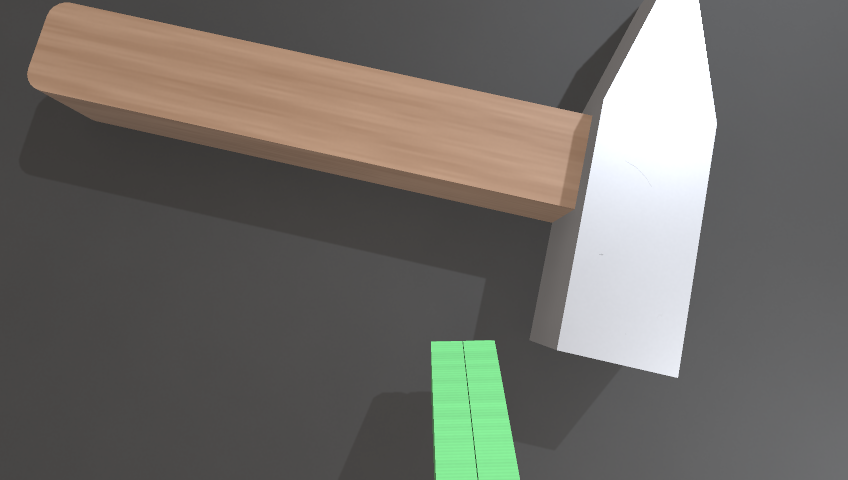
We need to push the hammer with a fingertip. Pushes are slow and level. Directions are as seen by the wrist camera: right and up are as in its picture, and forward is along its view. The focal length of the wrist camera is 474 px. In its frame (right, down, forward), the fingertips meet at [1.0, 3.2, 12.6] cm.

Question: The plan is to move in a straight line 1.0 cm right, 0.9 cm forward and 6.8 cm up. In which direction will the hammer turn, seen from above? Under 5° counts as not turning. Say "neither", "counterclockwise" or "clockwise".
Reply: clockwise
